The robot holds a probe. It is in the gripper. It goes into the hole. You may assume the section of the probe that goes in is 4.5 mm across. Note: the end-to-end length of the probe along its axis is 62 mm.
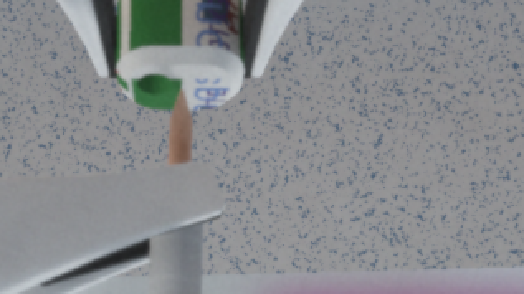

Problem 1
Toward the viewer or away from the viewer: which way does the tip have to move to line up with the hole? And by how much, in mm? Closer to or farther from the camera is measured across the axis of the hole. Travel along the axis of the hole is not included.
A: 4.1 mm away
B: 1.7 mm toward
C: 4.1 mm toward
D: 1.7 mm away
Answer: B
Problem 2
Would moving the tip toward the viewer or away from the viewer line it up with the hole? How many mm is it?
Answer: 1.7 mm toward
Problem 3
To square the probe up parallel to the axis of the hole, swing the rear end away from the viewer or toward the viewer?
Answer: away
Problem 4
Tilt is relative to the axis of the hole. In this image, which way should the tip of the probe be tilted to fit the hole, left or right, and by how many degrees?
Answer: Left, 1.9 degrees
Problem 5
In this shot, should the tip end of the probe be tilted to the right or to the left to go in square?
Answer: It should be tilted to the left.
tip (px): [182, 90]
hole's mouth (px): [154, 84]
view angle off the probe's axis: 54.3 deg
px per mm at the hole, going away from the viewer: 3.1
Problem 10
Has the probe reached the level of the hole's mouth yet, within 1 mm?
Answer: yes
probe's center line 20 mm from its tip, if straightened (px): [182, 186]
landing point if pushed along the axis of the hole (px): [182, 89]
